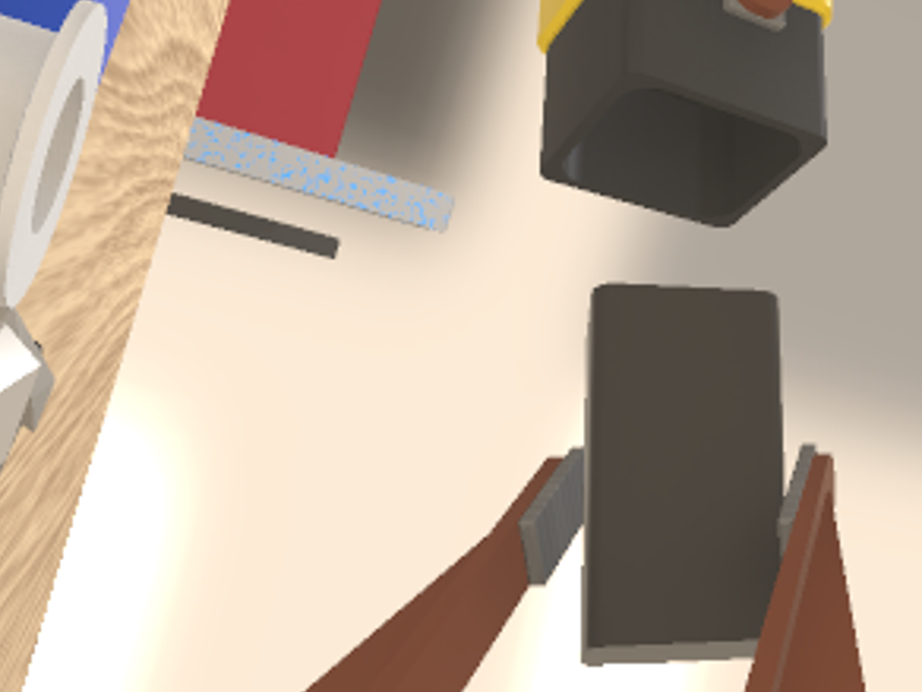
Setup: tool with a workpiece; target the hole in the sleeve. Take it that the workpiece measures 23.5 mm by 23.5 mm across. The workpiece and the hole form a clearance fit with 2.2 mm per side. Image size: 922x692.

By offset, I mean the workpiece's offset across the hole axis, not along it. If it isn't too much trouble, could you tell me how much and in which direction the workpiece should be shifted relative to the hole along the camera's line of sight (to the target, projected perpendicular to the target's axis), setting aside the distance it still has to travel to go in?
3.4 mm away from the camera

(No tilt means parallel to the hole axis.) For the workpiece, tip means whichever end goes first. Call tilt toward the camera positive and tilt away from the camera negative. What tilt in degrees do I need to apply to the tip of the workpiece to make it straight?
-4°

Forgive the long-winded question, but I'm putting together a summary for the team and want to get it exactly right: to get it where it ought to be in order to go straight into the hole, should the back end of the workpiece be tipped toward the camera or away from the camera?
Toward

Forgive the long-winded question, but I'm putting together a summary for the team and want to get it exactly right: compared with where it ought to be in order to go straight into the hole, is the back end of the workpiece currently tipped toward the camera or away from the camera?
Away

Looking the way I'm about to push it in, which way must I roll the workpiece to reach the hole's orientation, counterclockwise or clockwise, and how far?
Clockwise, 21°.

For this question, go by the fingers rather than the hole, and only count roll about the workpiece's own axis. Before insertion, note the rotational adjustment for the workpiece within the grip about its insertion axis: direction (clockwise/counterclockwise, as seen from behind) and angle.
Counterclockwise, 20°

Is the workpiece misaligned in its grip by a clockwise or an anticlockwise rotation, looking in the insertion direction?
Clockwise

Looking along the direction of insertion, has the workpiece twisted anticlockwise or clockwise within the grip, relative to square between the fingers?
clockwise
